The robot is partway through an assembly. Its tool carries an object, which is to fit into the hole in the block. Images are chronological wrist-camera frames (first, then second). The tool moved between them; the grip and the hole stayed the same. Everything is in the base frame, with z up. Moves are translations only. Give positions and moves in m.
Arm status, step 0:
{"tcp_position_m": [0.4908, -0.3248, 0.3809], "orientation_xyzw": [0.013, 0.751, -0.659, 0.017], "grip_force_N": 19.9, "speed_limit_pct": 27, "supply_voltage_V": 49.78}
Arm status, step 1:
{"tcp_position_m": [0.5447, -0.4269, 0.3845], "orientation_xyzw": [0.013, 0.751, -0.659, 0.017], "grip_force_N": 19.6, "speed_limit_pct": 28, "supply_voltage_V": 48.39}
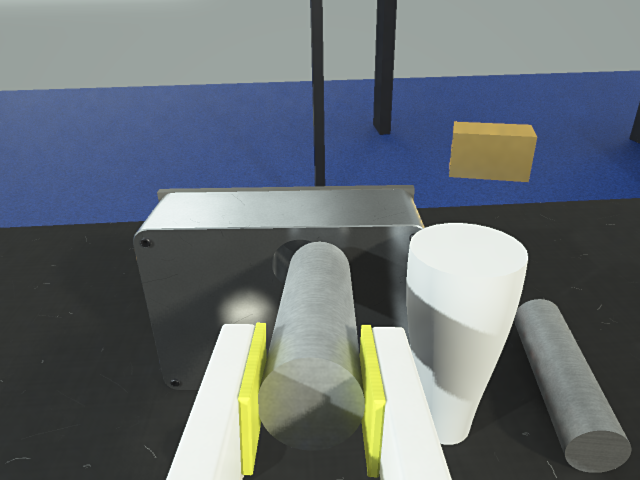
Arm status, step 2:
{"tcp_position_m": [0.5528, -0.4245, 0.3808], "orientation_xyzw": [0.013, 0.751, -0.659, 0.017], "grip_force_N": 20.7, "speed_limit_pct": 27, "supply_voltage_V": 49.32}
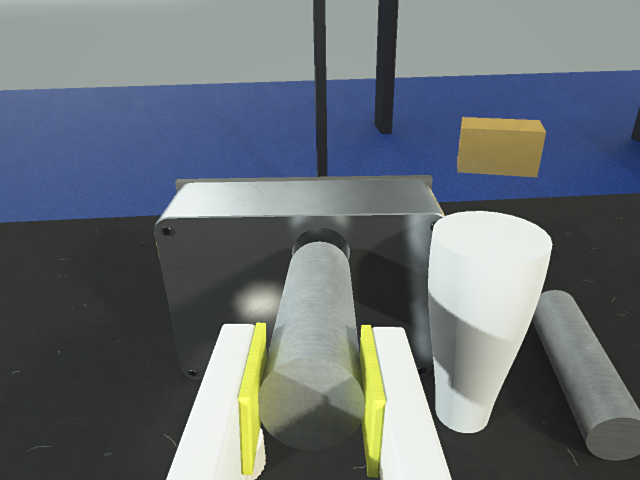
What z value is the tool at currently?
0.3808 m
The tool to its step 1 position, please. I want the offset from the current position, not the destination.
[-0.0081, -0.0024, 0.0037]
